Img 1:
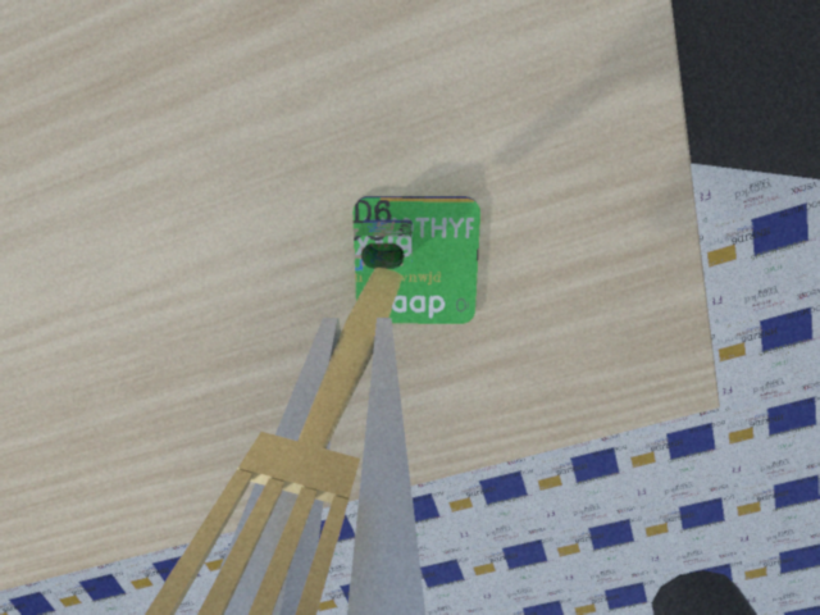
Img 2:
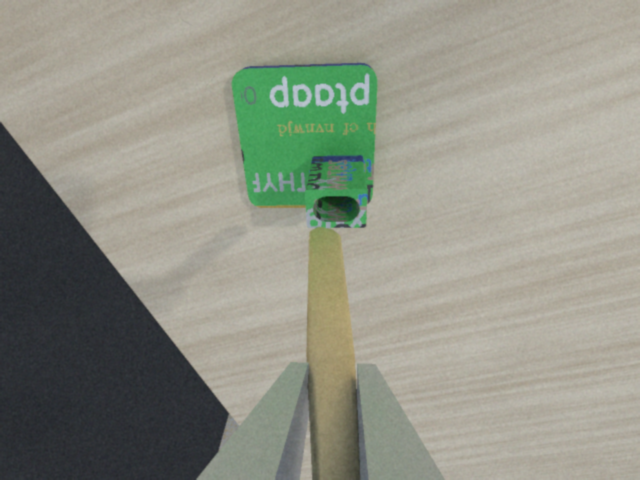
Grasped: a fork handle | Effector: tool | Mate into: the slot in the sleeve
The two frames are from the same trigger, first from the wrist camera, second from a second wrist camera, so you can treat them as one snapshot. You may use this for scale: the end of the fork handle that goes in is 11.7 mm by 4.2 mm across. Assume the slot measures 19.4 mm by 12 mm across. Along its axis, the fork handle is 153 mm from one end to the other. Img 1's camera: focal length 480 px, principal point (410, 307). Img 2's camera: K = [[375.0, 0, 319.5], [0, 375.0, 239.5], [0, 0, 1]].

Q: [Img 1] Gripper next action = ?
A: Tilt the fork handle's back end 4 degrees right, pivoting on its leading end. Roll it 15 degrees counterclockwise, as seen from its back end. Shift the fork handle 3.8 mm left. Then push it straight in.
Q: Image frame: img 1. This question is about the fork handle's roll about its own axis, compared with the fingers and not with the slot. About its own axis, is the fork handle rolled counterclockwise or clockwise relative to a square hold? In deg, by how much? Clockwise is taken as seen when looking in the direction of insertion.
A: Clockwise, 15 degrees
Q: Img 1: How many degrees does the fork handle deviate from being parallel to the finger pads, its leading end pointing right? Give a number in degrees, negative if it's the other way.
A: 4
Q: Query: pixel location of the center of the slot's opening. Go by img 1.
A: (382, 255)
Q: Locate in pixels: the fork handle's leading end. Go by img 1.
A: (388, 272)
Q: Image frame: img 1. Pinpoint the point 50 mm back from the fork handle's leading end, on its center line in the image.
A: (368, 317)
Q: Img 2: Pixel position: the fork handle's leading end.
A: (324, 230)
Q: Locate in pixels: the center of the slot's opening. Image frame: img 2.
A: (336, 209)
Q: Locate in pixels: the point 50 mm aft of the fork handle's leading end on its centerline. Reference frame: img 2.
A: (329, 331)
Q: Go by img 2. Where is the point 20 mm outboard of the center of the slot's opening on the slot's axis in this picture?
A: (335, 234)
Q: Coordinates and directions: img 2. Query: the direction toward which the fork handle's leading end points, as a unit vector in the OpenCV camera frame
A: [-0.01, -0.53, 0.85]
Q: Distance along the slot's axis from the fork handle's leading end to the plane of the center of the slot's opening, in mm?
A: 20.5 mm
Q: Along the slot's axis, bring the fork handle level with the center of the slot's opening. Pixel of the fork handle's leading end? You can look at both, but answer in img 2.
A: (326, 205)
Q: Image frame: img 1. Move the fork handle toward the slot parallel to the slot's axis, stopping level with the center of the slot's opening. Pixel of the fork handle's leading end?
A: (391, 259)
